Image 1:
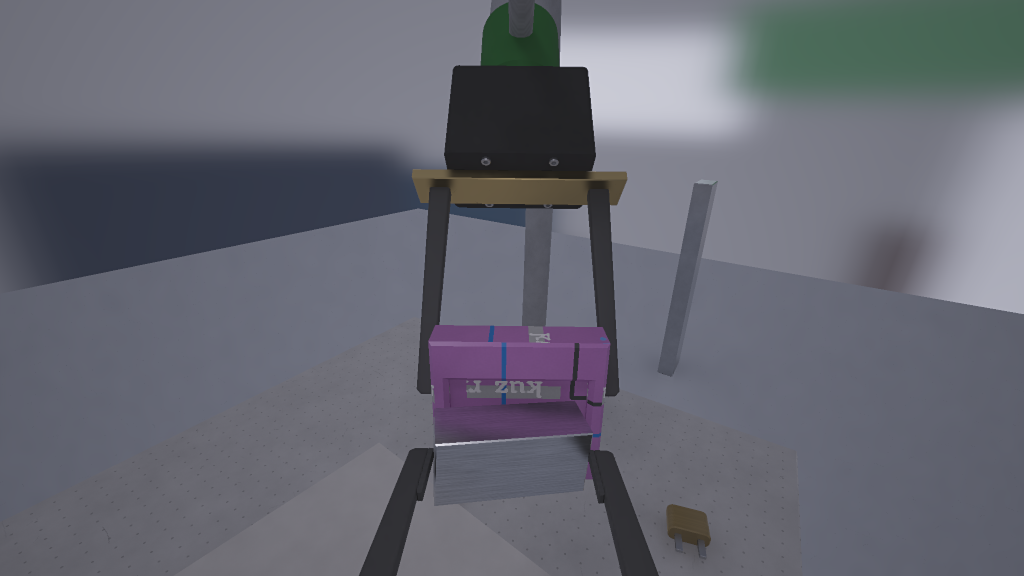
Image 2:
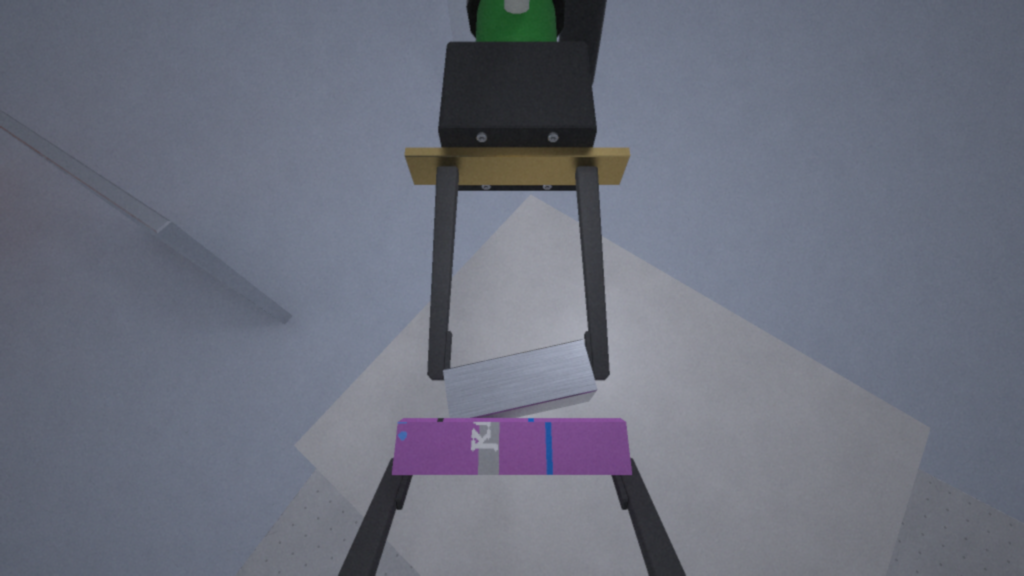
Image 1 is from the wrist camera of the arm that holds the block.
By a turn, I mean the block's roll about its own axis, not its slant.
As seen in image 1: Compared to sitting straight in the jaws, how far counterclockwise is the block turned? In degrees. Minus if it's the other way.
-4
